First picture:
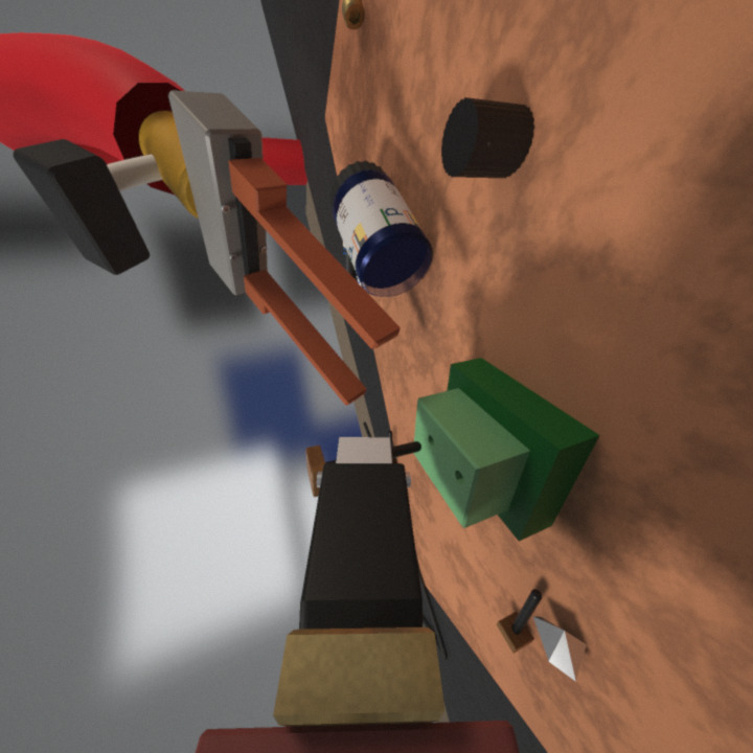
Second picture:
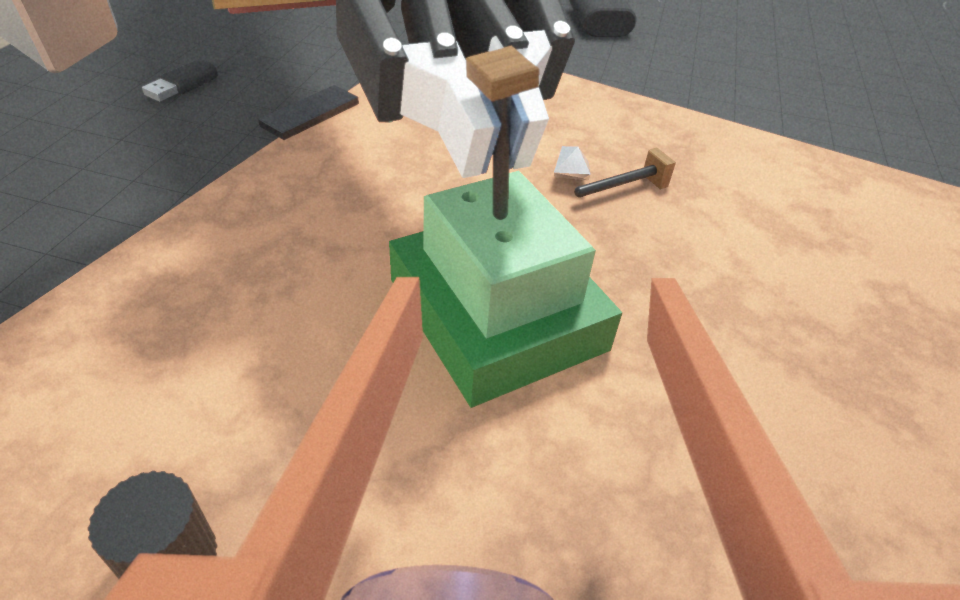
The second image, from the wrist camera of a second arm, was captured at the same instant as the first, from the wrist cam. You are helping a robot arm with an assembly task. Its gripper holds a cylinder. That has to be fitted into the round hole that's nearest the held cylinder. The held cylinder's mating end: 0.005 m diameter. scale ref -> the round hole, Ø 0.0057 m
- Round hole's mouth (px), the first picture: [431, 440]
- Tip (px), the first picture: [420, 445]
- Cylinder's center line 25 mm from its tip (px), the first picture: [370, 457]
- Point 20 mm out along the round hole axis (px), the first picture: [393, 452]
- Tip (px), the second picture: [500, 218]
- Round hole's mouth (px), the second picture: [503, 236]
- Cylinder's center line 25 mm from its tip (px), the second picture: [501, 150]
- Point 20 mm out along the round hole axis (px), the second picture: [509, 184]
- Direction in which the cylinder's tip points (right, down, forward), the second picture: [0.01, 0.68, 0.73]
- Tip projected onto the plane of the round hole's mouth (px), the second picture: [498, 234]
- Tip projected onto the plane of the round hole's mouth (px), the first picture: [433, 441]

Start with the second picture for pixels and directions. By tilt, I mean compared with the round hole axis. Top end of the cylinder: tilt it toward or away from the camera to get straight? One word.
away

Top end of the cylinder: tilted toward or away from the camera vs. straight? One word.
toward

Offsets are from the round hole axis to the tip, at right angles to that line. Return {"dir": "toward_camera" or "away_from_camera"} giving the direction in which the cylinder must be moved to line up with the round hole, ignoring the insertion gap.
{"dir": "toward_camera"}

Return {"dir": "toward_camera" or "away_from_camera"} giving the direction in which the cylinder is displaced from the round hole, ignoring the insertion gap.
{"dir": "away_from_camera"}

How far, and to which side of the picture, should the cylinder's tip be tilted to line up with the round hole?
4° to the left

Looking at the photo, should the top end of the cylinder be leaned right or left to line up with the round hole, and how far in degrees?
Right, 4°

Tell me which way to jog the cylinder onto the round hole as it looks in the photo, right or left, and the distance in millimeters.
Right, 2 millimeters

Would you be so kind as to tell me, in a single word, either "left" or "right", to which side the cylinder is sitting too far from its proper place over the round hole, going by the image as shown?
left
